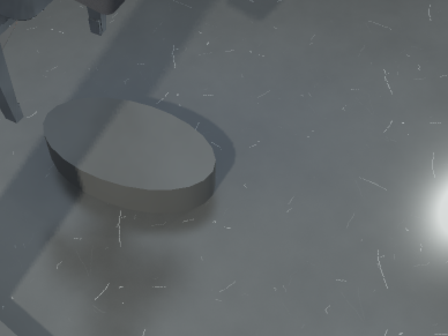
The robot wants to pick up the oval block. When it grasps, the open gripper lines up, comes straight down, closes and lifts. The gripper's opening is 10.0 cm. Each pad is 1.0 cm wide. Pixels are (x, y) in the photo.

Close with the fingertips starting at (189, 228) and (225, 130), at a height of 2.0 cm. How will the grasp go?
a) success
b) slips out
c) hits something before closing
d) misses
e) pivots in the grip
b
